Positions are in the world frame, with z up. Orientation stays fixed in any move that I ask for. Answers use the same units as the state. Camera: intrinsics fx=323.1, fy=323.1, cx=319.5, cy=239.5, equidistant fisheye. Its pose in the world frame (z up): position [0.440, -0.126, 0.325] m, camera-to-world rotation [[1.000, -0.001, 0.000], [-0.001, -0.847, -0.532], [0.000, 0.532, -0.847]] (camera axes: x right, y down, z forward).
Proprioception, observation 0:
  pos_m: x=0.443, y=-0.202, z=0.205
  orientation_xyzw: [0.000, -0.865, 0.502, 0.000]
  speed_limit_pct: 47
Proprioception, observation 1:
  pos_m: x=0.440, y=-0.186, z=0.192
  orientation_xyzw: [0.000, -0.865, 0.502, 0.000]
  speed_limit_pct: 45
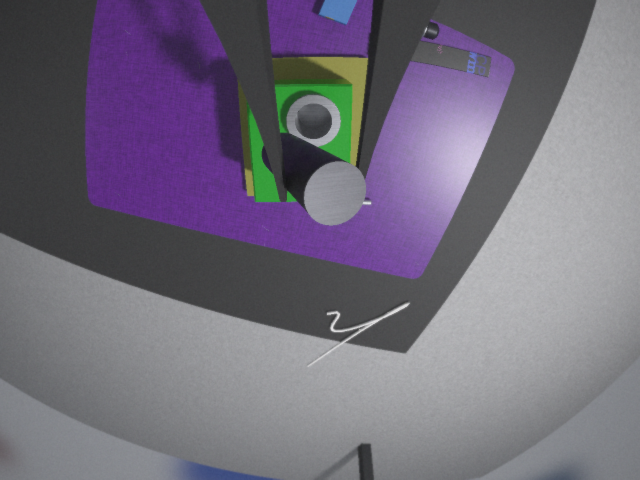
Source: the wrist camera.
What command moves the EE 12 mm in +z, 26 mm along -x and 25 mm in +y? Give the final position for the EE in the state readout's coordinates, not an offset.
x=0.414, y=-0.161, z=0.204
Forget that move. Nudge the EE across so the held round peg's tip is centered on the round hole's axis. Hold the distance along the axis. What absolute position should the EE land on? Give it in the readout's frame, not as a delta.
x=0.458, y=-0.178, z=0.192
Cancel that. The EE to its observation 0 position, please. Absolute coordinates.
x=0.443, y=-0.202, z=0.205
